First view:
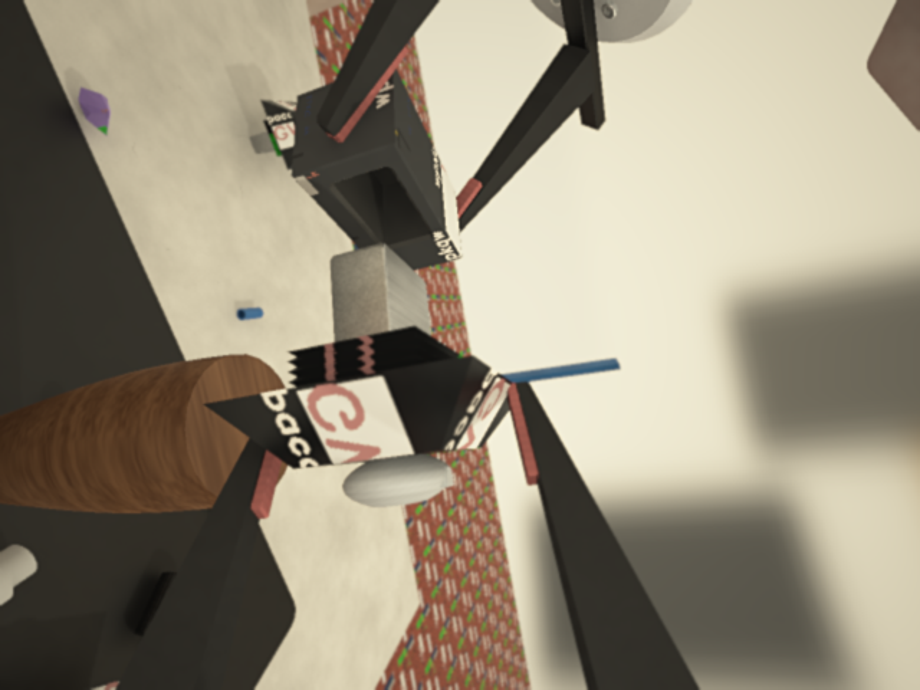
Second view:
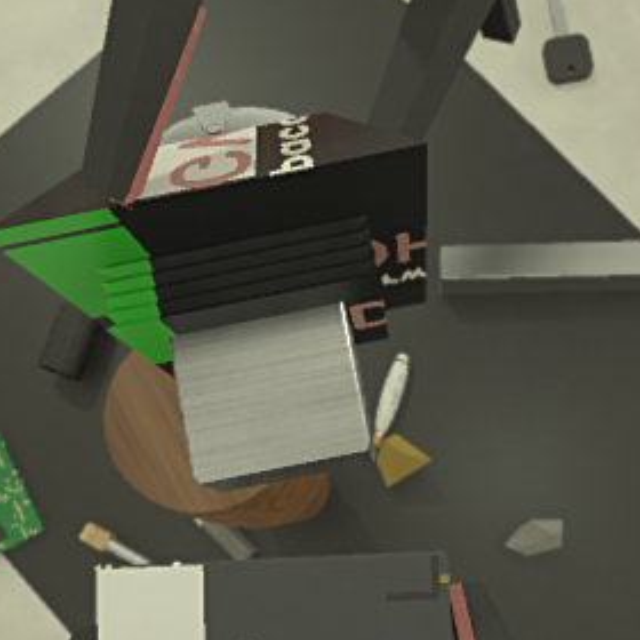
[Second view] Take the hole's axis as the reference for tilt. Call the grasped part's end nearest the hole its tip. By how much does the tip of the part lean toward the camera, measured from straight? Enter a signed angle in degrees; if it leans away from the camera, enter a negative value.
1.9°

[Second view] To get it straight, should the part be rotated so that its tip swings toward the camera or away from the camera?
Away from the camera

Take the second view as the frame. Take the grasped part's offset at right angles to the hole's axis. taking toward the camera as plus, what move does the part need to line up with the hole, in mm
+4.2 mm

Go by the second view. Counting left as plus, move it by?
-3.3 mm

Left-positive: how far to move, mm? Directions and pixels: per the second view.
-3.3 mm

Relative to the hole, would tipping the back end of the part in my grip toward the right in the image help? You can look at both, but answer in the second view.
Yes

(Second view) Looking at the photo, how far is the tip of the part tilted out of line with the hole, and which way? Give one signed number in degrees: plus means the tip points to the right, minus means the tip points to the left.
8.5°

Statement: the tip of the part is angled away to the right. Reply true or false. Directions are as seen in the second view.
true
